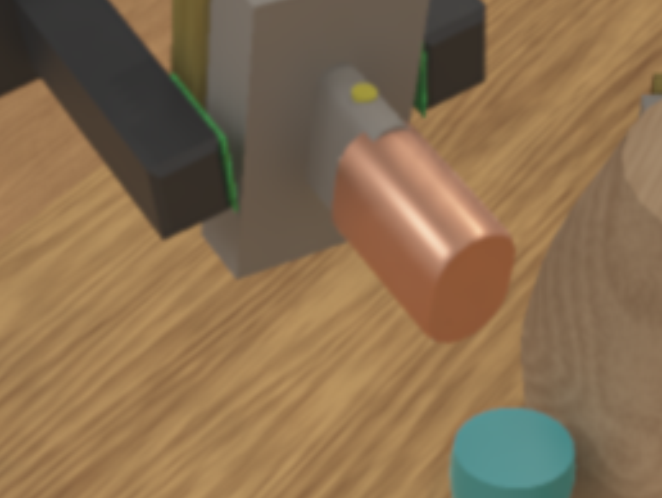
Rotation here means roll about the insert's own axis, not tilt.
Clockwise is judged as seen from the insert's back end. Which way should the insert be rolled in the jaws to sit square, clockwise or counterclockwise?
clockwise

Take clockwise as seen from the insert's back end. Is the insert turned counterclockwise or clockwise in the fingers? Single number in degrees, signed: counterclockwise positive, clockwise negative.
11

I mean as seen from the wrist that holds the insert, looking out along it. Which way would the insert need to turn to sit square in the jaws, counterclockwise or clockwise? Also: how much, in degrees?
clockwise, 11°

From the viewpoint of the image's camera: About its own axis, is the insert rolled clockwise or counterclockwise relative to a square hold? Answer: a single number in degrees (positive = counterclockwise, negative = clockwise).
-11
